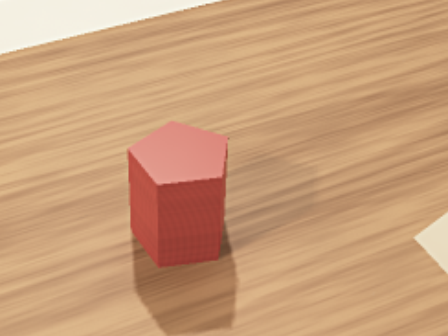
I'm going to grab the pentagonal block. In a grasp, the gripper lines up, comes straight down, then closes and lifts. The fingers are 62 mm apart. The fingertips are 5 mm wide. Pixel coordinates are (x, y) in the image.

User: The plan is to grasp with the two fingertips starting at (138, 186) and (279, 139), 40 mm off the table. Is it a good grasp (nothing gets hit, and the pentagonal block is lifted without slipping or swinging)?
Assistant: Yes.
